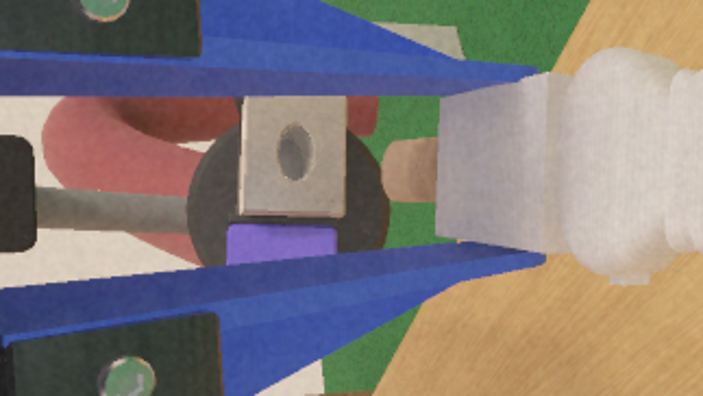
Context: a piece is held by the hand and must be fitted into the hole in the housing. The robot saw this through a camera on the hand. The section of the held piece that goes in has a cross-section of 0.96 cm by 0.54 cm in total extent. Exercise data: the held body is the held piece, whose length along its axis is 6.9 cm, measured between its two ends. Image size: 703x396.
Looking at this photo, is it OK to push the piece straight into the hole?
No. Tilt the piece's rear end 21° to the left and 5° toward the top of the picture, pivoting on its tip. Move the piece 11.7 mm to the left and 7.8 mm toward the top of the picture. Then guide it straight in.
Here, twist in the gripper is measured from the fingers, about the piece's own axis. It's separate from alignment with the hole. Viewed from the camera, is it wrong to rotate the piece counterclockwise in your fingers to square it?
No
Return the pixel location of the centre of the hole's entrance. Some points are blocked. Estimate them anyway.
(296, 152)
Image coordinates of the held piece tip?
(395, 171)
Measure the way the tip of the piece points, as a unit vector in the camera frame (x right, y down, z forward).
[-0.59, -0.02, 0.81]
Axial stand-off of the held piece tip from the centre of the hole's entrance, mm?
Can't tell exactly when looking along the axis: roughly 23 to 40 mm. A look from the side would help.
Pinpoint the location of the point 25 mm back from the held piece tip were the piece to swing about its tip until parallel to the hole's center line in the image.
(438, 146)
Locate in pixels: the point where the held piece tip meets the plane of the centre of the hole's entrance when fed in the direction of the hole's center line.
(355, 193)
